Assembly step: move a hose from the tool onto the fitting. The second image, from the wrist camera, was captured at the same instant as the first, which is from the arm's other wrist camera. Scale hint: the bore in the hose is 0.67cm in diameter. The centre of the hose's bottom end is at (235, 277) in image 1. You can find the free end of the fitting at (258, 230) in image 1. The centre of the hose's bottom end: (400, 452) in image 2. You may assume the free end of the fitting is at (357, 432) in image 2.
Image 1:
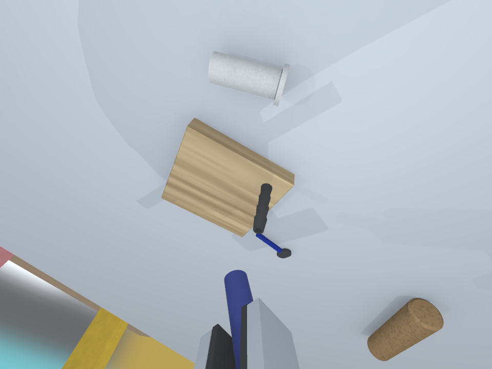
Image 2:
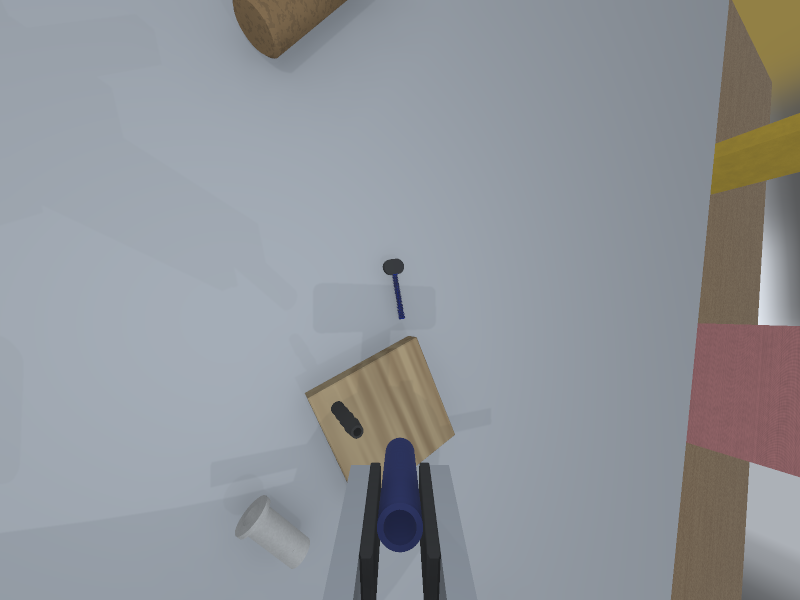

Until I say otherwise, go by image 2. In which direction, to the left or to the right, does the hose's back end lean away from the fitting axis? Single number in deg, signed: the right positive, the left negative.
-26

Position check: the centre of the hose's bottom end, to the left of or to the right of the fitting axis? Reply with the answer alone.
Right

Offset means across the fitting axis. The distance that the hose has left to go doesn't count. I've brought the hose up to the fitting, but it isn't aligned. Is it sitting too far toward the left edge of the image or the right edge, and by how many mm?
The right edge, 7.3 mm
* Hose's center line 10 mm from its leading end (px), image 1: (239, 300)
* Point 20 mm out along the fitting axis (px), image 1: (250, 272)
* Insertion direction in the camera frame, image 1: [0.20, -0.65, 0.73]
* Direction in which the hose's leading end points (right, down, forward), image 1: [-0.20, -0.46, 0.87]
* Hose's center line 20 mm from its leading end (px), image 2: (400, 487)
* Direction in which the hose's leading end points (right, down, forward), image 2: [0.00, 0.09, 1.00]
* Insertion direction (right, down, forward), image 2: [-0.45, 0.03, 0.89]
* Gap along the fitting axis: 0.0210 m
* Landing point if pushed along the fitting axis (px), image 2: (375, 428)
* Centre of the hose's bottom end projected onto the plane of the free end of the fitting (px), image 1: (245, 234)
